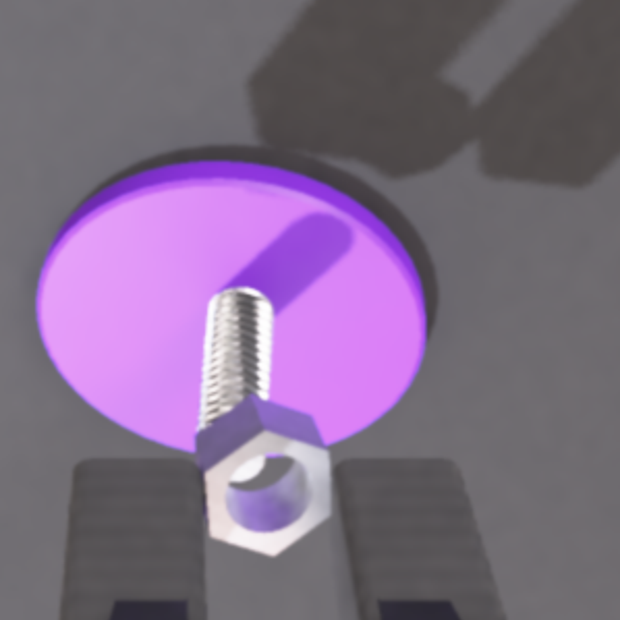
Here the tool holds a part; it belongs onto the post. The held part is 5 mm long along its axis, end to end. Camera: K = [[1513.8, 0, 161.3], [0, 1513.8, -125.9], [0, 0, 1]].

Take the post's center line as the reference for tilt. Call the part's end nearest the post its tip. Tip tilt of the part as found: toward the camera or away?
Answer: As found, the tip is tilted 17° away from the camera.
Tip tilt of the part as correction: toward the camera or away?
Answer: As correction, the tip should be tilted 17° toward the camera.
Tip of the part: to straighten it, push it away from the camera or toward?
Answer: Toward
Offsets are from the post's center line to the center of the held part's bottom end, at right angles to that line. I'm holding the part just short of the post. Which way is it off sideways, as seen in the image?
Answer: Right.
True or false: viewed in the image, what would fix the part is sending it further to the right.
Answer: False
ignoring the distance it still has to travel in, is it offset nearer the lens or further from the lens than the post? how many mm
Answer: nearer the lens, 4.8 mm
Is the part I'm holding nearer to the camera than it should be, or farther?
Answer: It's nearer than it should be.
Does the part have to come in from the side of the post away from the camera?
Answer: No
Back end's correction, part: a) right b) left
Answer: b
